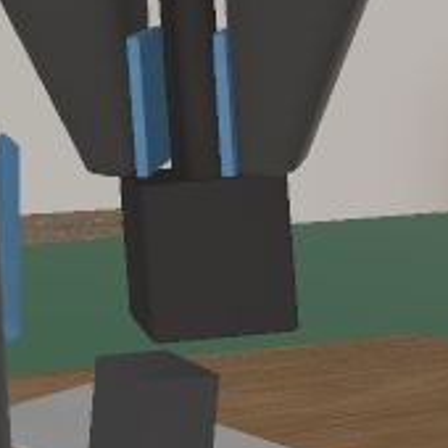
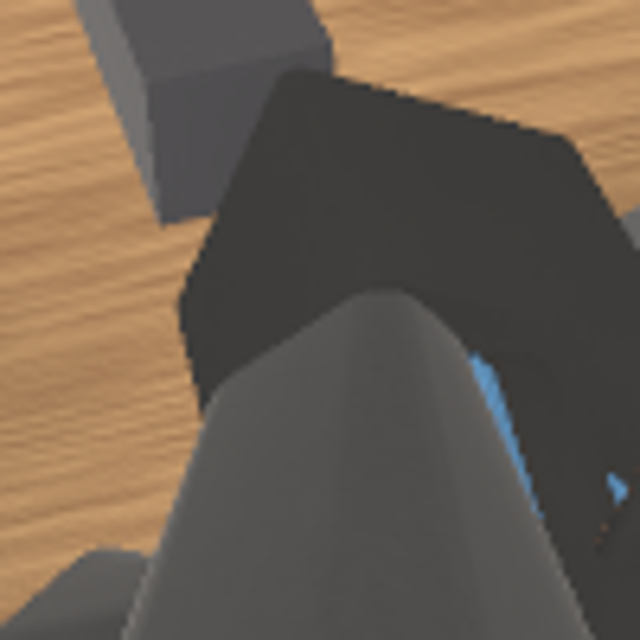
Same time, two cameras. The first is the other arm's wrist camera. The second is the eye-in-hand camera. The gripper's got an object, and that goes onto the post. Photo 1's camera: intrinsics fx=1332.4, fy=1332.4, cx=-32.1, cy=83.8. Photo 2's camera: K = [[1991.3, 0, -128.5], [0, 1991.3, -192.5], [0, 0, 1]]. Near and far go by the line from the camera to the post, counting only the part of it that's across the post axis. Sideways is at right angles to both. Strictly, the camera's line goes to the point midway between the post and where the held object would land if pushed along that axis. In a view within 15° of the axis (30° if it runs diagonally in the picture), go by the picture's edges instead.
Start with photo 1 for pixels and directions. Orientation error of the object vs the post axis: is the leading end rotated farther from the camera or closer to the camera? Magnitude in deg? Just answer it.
2 deg closer

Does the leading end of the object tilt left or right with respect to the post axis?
right

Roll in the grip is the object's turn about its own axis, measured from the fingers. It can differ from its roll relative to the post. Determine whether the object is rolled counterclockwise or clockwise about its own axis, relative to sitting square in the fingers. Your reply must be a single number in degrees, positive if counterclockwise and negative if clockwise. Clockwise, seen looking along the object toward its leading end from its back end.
+27

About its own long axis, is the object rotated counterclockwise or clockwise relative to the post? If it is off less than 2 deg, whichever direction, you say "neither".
clockwise

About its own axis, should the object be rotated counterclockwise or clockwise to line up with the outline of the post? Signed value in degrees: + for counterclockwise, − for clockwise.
+26
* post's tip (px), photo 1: (157, 365)
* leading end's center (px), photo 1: (210, 322)
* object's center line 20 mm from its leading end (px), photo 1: (198, 166)
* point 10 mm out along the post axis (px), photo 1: (163, 288)
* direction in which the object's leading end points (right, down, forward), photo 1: [0.08, 1.00, 0.03]
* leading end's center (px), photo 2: (371, 228)
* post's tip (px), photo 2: (244, 137)
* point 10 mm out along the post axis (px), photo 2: (299, 254)
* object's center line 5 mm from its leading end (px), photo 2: (393, 282)
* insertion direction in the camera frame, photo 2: [-0.14, -0.50, 0.86]
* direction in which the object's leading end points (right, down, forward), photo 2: [-0.01, -0.41, 0.91]
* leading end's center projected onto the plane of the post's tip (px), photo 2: (335, 159)
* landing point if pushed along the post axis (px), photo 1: (206, 369)

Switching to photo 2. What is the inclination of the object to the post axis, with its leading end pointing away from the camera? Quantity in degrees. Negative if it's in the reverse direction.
+9

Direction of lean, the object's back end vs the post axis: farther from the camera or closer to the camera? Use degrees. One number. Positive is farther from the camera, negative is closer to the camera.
-9
